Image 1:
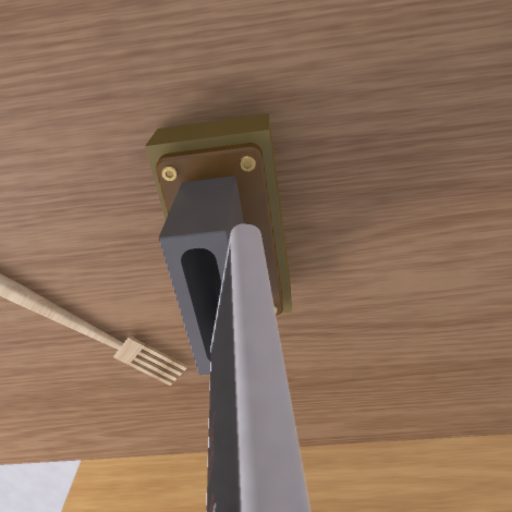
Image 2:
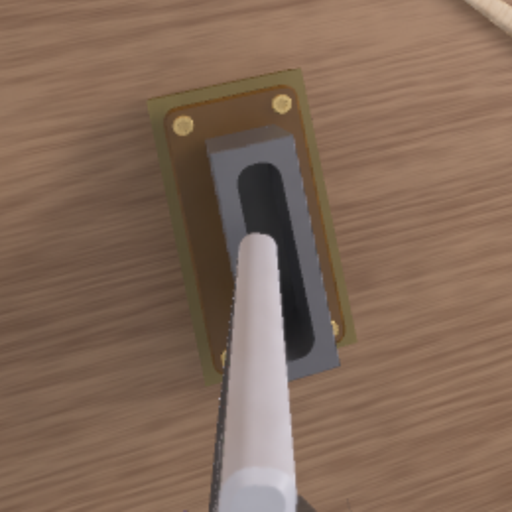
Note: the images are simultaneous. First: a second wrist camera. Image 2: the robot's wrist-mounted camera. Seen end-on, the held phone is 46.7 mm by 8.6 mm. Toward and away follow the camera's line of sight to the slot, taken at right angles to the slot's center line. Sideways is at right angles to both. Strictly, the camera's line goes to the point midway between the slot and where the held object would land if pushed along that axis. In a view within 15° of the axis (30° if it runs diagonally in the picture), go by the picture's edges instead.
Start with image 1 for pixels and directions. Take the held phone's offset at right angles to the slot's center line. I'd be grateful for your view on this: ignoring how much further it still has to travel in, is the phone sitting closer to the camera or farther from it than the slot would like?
closer

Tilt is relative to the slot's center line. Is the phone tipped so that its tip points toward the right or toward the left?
Its tip points toward the left.

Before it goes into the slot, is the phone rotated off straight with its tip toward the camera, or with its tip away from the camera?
It's rotated with its tip away from the camera.

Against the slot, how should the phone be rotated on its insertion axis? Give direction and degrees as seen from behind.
Anticlockwise 19°

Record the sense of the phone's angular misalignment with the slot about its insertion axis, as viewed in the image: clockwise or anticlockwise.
clockwise

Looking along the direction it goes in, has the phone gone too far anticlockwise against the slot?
No

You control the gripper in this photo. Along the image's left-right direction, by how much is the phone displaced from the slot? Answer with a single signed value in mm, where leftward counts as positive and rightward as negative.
-6 mm

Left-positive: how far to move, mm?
6 mm
